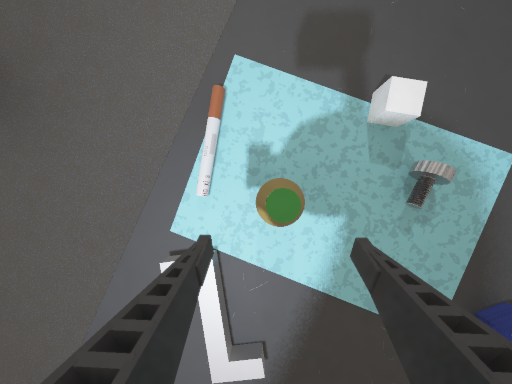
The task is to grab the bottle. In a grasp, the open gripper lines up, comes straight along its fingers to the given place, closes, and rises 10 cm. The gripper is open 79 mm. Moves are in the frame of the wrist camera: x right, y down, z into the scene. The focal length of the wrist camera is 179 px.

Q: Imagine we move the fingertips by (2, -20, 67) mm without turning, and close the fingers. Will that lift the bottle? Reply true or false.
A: true
